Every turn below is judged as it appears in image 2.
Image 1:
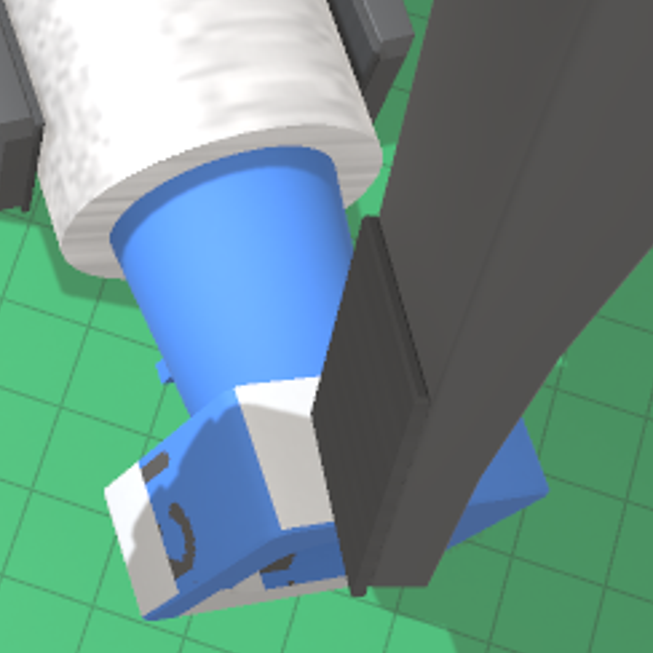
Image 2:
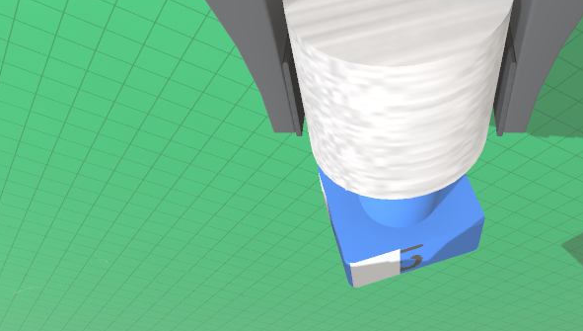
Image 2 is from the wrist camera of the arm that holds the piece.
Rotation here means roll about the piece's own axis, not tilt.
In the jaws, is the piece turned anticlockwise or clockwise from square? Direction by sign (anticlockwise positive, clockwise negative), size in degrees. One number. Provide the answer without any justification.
+18
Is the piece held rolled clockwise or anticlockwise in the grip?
Anticlockwise
